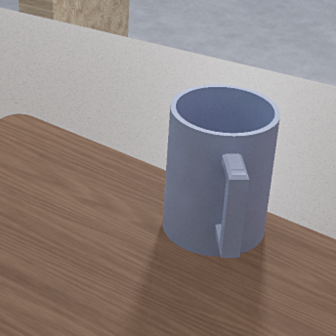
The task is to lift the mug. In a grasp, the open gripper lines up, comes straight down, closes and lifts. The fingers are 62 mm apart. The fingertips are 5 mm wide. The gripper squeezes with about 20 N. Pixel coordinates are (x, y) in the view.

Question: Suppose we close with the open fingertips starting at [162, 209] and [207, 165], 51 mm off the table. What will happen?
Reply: It's held firmly, and lifts cleanly.
